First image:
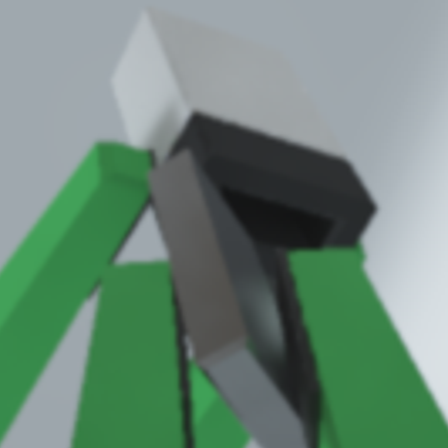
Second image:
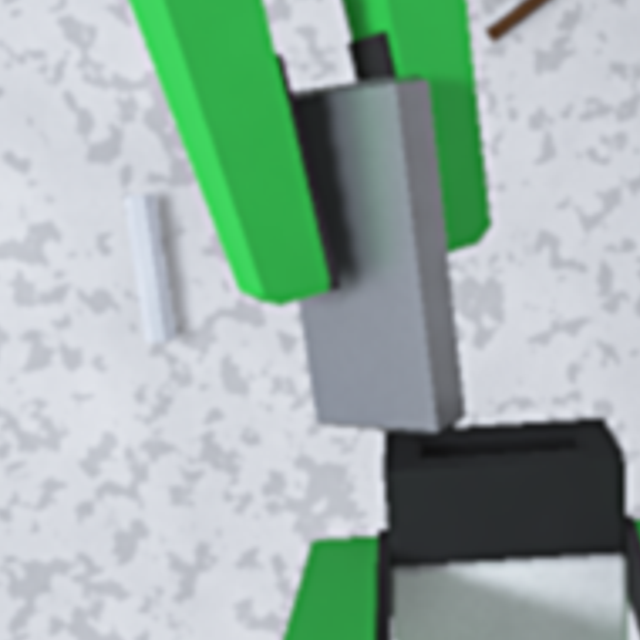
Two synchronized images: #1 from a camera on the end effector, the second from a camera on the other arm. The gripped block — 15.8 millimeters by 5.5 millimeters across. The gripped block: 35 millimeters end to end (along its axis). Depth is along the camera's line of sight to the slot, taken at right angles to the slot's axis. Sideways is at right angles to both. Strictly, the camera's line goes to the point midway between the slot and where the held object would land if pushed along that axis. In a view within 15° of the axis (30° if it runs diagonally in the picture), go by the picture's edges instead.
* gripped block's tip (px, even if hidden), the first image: [199, 205]
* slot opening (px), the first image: [272, 226]
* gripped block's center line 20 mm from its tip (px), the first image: [232, 308]
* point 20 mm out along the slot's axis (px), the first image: [321, 331]
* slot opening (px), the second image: [498, 443]
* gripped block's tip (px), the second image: [390, 424]
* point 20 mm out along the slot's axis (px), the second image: [490, 253]
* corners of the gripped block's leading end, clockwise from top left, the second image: [325, 426], [348, 415], [458, 423], [436, 435]
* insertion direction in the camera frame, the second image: [0.06, 0.96, 0.27]
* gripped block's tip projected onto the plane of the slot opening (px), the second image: [392, 445]
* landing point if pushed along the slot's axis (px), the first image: [195, 194]

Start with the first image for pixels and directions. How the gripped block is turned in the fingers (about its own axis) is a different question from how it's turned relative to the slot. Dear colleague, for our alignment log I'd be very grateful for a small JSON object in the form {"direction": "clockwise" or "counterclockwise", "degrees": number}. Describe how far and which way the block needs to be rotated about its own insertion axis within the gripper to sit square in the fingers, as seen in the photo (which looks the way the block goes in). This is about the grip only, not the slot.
{"direction": "clockwise", "degrees": 28}

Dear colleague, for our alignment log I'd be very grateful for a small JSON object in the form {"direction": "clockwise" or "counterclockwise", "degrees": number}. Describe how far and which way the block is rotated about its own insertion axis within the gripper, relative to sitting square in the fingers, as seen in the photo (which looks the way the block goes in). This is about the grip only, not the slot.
{"direction": "counterclockwise", "degrees": 28}

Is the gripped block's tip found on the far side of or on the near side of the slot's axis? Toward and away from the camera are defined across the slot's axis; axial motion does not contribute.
near side

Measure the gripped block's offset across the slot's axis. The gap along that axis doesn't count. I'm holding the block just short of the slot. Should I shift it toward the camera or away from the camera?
I should shift it away from the camera.

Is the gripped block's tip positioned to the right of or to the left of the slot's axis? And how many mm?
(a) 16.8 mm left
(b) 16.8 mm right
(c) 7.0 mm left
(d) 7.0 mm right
c

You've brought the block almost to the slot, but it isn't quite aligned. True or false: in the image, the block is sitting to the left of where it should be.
True

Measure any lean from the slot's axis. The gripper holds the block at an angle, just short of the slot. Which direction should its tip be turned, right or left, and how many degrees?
Left, 2 degrees

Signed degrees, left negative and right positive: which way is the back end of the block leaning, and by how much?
-2°

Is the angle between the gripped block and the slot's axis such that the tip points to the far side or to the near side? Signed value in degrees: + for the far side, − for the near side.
3

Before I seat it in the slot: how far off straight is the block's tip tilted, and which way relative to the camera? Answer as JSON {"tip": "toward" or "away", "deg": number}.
{"tip": "away", "deg": 3}

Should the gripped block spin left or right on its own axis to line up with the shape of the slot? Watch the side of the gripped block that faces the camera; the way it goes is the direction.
left

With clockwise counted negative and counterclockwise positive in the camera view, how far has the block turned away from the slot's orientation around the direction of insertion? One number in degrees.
-35°

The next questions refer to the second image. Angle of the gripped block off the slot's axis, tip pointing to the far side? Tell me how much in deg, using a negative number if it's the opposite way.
-1
